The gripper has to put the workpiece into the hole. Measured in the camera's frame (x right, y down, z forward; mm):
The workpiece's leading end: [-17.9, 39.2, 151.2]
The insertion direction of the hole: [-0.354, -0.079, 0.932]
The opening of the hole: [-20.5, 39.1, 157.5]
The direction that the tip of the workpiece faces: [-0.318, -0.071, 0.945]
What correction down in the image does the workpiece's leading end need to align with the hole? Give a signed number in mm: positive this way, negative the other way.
+0.4
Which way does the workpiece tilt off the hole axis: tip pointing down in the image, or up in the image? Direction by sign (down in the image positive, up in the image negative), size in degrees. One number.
+0.5
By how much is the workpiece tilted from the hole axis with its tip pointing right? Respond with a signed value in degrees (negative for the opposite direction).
+2.2
